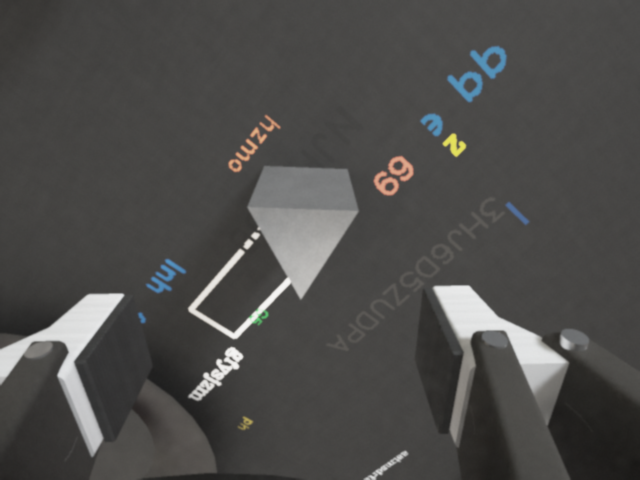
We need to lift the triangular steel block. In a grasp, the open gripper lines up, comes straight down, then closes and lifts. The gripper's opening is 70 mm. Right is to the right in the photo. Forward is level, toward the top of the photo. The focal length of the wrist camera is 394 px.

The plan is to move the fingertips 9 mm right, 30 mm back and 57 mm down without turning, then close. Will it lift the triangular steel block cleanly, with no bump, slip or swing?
No.

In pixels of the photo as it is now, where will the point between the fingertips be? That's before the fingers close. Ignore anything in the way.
[315, 297]

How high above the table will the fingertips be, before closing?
13 mm

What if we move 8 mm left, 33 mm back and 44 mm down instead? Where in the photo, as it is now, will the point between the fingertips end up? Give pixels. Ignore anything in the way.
[272, 322]

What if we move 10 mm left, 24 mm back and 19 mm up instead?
[239, 457]

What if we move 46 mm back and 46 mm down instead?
[294, 345]

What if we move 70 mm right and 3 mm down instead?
[547, 319]

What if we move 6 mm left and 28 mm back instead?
[266, 406]

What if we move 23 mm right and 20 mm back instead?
[368, 385]
